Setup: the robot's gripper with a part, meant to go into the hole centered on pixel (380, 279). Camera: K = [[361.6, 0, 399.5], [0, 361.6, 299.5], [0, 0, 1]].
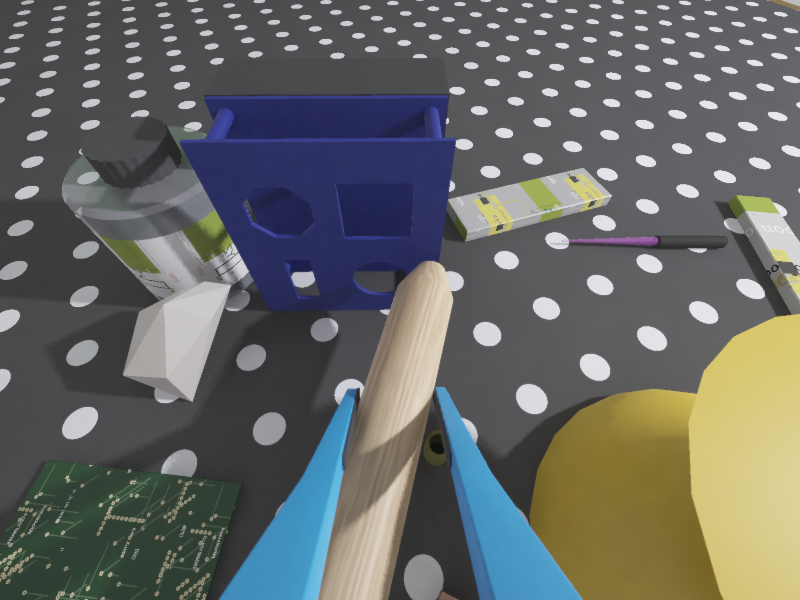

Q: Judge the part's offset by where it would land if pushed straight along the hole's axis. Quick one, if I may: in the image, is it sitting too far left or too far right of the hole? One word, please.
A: right

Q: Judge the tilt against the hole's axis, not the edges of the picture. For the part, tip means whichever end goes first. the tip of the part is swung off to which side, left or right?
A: right

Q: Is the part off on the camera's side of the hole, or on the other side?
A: the camera's side
